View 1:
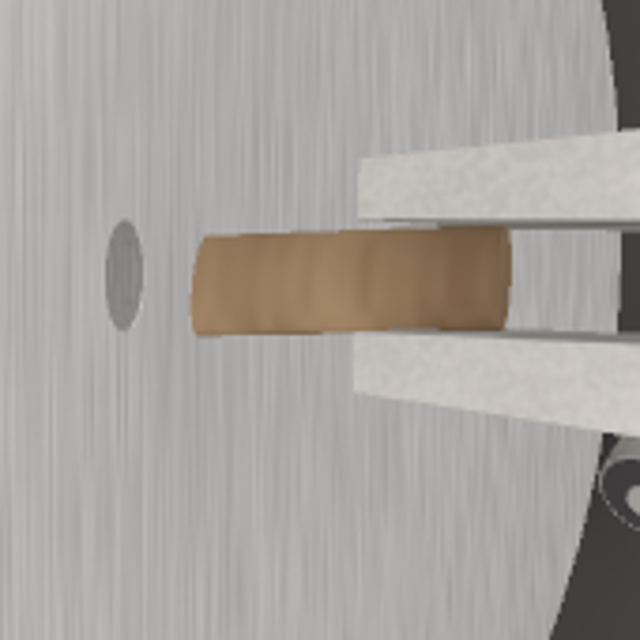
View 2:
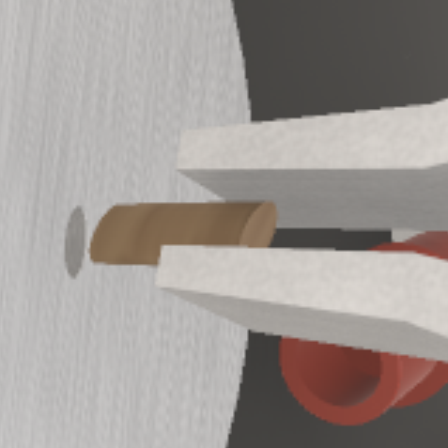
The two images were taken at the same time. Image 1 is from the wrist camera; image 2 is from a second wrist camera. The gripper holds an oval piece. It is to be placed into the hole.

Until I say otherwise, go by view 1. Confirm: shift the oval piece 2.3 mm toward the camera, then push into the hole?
No. Swing the oval piece's back end 6° down in the image and 16° toward the camera, pivoting on its tip. Roll it 26° counterclockwise, as seen from its back end. Then make that move, and push it straight in.
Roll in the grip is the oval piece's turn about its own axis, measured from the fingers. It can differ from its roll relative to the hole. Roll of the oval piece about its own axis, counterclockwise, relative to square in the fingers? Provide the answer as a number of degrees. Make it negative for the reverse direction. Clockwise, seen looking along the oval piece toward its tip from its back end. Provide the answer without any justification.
-21
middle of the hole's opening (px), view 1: (125,275)
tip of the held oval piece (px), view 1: (202,285)
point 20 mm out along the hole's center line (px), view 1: (329,293)
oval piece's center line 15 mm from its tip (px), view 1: (383,280)
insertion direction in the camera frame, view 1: [-0.82, -0.04, 0.57]
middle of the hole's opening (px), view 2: (76,242)
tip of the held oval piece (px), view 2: (108,233)
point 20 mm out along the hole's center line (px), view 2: (219,240)
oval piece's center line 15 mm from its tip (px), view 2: (195,234)
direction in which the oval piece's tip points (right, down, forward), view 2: [-0.68, 0.03, 0.74]
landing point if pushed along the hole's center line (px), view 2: (66,234)
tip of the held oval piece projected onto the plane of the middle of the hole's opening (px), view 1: (144,280)
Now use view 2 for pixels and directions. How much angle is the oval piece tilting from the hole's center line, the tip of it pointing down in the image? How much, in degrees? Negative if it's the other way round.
-1
